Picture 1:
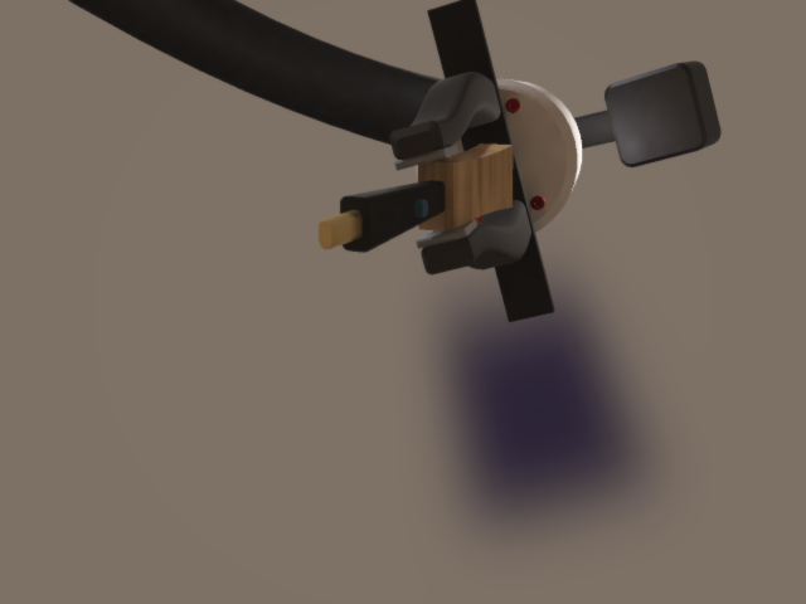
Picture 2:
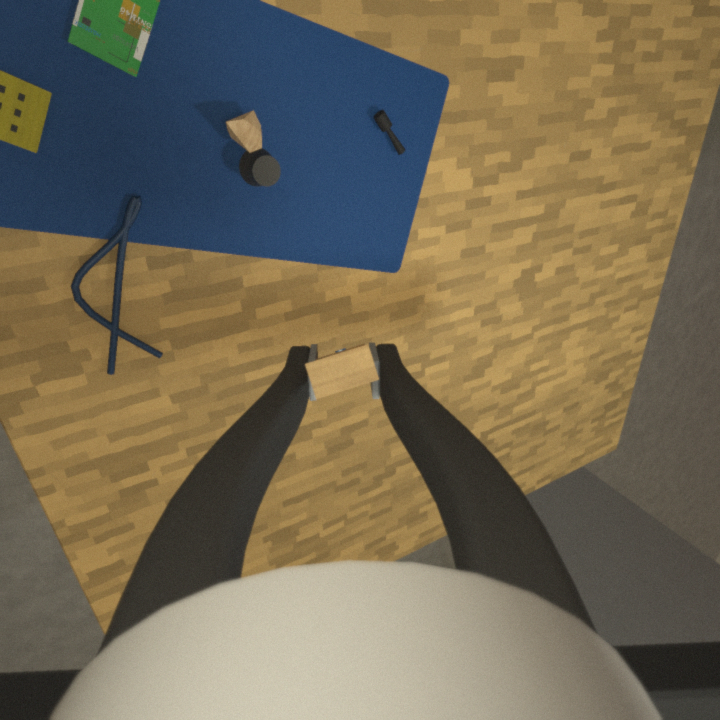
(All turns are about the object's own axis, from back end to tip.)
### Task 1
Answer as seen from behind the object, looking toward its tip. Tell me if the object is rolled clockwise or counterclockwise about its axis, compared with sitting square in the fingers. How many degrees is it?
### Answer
Counterclockwise, 16°
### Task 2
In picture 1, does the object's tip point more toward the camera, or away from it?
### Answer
Toward
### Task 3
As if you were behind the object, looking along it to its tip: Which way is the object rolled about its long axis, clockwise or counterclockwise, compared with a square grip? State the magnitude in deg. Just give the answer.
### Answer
Counterclockwise, 16°
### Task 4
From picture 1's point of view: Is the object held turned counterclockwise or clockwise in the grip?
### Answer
Clockwise
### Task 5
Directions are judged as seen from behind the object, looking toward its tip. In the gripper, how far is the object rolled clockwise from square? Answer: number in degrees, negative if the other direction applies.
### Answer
-16
